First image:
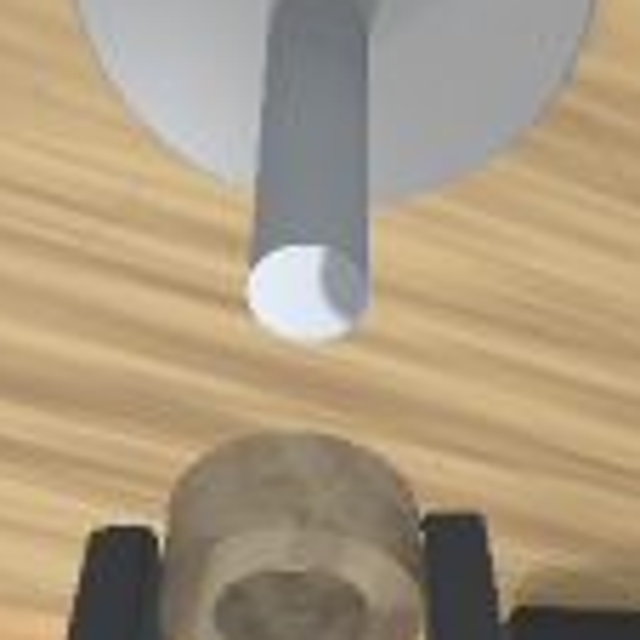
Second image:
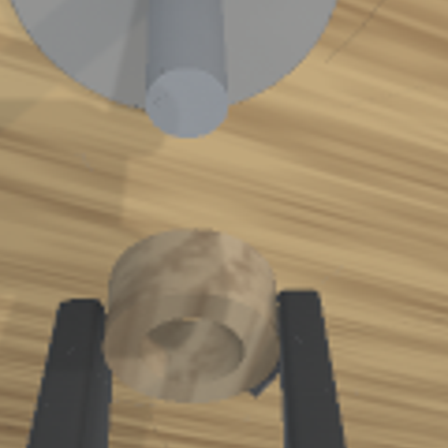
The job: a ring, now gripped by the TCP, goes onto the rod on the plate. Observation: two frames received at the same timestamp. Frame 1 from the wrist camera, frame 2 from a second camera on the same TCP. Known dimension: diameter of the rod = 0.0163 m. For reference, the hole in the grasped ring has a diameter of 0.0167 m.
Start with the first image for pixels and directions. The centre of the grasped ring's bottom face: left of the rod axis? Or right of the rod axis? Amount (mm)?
0.7 mm left

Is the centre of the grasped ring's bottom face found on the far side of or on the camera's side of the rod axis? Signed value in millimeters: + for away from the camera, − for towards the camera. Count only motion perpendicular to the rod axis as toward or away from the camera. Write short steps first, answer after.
The first image: leading end at [293, 519], rod at [307, 293]
The second image: leading end at [192, 287], rod at [187, 104]
Let g be the gap along the axis, d the offset away from the first image's camera, and s the offset to the right in the first image
s ≈ -0.7 mm
In the first image it looks 24.5 mm out along the axis: 0.64 g + 0.77 d = 24.5
In the second image it looks 29.8 mm out along the axis: 0.58 g - 0.82 d - 0.03 s = 29.8
Solving: g = 44.3 mm, d = -5.0 mm
Answer: -5.0

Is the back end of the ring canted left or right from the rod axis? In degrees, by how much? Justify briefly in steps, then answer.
Leading end at [293, 519]
10 mm back along its center line: [293, 589]
If it were straight, that would be at [290, 590]
The difference has a component of 2.0 px right
At about 9.36 px/mm, that's 2.0 / 9.36 = 0.2 mm
Its back end leans asin(0.2 / 10) = 1° that way, so its leading end points left
Answer: 1 deg right
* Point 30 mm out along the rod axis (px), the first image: [302, 456]
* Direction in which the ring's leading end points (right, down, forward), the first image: [-0.04, -0.77, 0.64]
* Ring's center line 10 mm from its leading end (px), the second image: [192, 333]
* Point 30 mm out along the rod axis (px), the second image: [188, 207]
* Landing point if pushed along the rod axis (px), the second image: [190, 125]
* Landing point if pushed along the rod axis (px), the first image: [304, 263]
